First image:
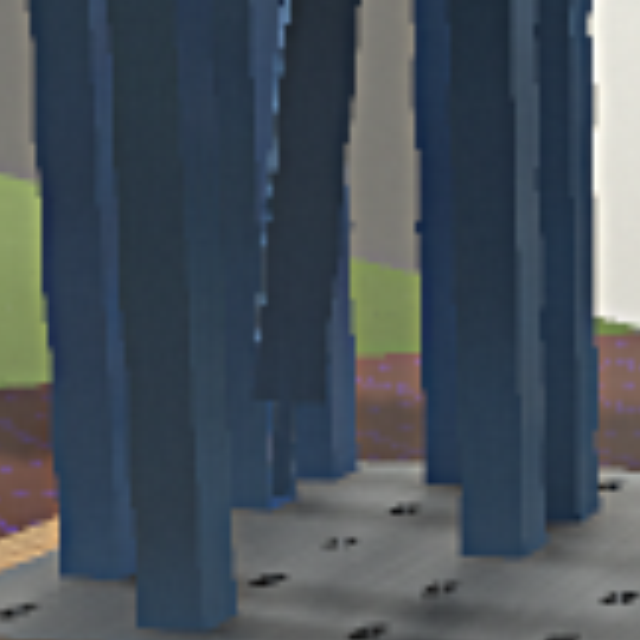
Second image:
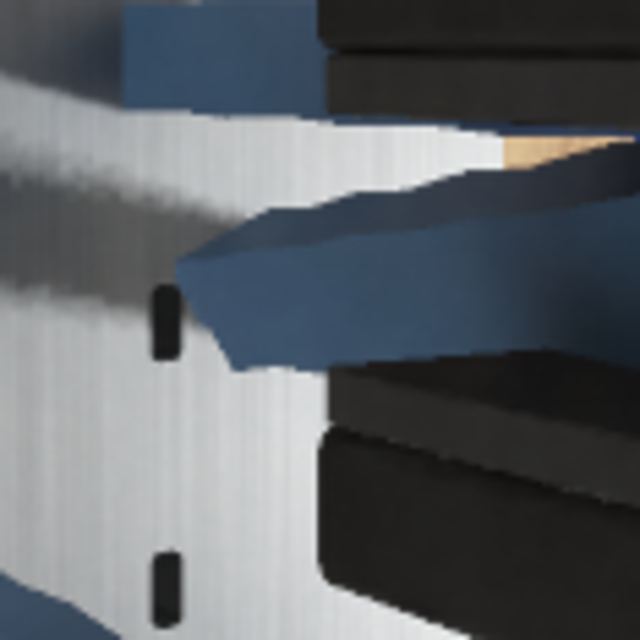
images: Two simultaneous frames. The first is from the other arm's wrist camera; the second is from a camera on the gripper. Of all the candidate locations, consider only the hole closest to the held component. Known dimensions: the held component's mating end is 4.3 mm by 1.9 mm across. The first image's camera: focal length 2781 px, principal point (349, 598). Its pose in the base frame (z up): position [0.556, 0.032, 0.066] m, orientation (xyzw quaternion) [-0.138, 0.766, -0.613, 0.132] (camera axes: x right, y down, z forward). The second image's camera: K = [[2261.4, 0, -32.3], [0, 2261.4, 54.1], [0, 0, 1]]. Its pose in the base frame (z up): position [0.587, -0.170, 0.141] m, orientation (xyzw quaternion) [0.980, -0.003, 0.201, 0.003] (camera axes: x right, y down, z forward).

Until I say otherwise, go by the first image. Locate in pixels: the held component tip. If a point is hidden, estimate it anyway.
(278, 486)
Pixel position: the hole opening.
(269, 579)
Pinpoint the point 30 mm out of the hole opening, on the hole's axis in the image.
(255, 235)
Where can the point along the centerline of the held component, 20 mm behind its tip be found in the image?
(298, 262)
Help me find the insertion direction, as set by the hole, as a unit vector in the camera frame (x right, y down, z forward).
[0.03, 0.98, 0.21]
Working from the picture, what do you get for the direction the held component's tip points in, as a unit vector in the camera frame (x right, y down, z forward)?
[-0.09, 0.91, 0.40]
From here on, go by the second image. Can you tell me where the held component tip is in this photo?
(200, 295)
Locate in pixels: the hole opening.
(166, 323)
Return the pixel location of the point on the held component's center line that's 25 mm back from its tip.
(358, 280)
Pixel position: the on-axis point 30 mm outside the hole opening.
(446, 391)
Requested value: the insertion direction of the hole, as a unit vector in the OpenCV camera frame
[-0.39, -0.01, 0.92]
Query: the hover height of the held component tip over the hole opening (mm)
8.9
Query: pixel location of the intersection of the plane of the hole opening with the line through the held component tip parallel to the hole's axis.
(131, 280)
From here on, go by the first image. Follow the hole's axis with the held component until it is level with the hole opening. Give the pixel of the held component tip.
(282, 587)
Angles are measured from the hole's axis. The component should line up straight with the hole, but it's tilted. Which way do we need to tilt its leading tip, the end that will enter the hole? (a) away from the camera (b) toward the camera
b
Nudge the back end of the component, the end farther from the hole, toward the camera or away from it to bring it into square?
Away from it
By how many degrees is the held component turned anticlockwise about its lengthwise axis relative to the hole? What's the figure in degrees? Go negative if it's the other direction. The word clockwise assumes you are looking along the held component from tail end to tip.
26
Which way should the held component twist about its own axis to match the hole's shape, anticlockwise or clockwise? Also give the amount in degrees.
26 degrees clockwise
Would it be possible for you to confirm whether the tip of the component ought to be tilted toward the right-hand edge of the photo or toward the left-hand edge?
It ought to be tilted toward the right-hand edge.
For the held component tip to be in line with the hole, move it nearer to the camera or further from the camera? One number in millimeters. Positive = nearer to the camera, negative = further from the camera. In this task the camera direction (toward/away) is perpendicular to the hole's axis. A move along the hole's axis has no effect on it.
-3.6
